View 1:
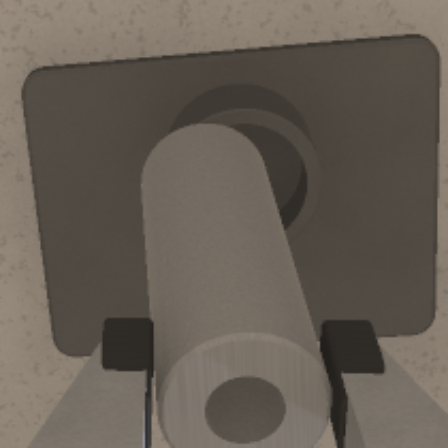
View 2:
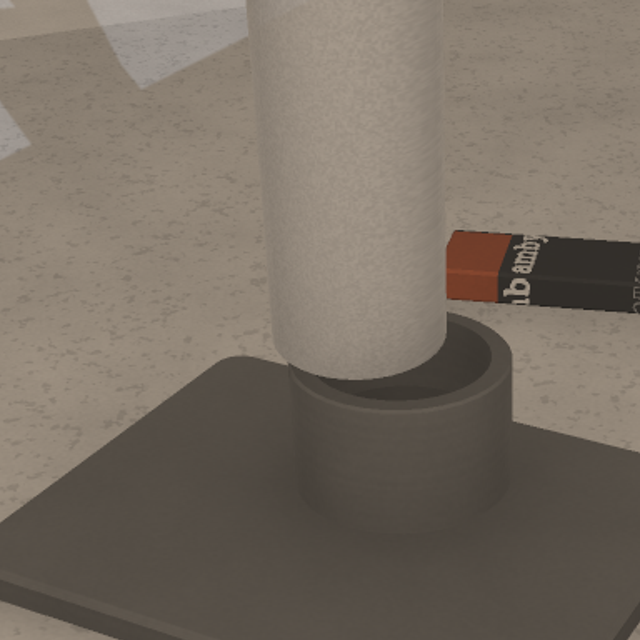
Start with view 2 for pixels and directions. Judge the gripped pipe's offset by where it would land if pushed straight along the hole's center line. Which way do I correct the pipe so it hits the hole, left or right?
right
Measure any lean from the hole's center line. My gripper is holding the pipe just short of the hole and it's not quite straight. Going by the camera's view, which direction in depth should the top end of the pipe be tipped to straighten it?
Away from the camera
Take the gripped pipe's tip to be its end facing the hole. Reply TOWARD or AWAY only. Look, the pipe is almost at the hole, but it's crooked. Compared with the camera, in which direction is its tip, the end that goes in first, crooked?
AWAY
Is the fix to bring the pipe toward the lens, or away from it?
Toward the lens, 5.6 mm.
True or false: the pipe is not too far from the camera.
False
